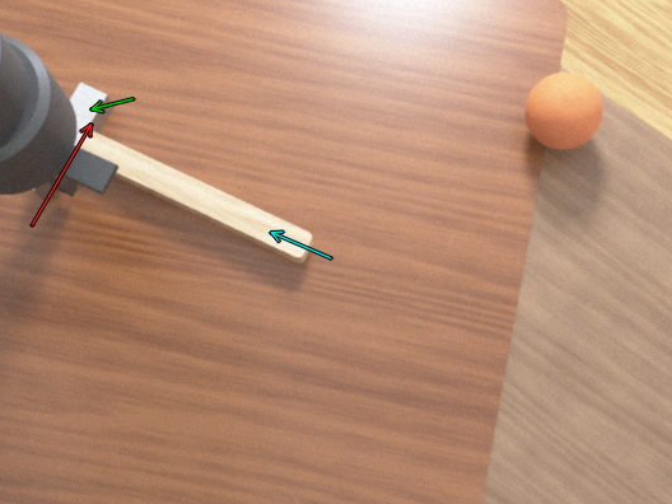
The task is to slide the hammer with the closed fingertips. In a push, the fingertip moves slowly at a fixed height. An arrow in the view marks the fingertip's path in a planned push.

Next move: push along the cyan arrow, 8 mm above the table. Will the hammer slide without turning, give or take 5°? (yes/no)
yes
